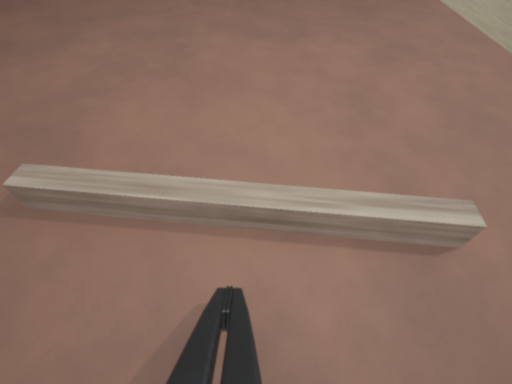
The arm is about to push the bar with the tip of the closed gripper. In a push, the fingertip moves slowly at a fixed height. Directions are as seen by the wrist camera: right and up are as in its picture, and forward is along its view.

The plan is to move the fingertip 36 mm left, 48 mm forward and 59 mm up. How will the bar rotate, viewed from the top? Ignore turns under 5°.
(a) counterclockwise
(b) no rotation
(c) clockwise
c
